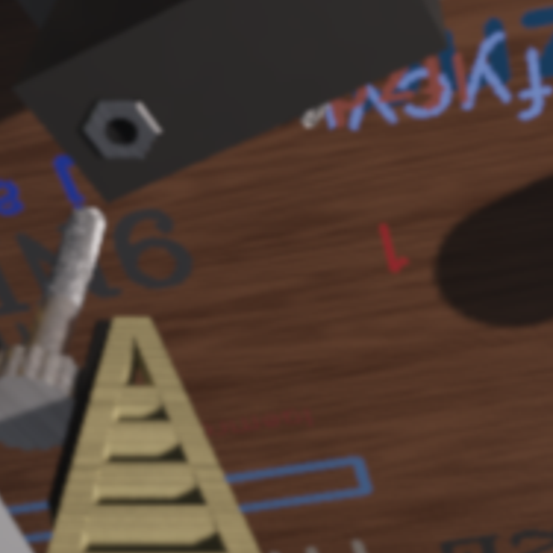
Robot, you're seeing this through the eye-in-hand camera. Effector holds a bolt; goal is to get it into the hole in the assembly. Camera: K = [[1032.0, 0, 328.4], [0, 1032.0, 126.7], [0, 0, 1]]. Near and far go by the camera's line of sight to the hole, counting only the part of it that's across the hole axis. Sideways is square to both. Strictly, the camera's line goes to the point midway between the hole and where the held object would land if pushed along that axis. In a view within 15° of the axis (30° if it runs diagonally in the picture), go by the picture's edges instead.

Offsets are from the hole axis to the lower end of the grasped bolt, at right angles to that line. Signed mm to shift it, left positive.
-0.9 mm
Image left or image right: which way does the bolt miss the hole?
Image left
